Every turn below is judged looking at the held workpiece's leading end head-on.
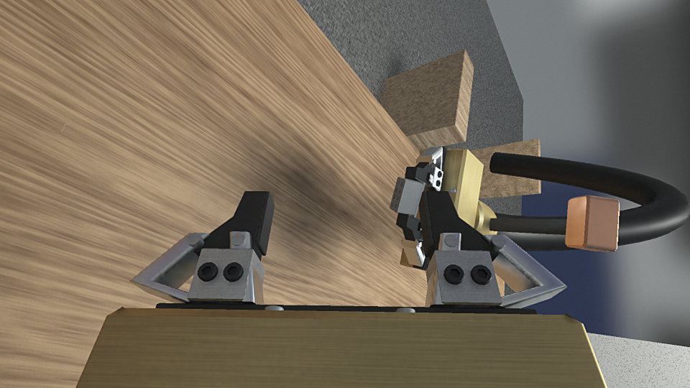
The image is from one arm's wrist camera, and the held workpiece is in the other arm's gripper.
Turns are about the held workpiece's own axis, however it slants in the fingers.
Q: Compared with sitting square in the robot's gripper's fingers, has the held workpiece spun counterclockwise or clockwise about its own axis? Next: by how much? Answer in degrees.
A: 15.4° clockwise
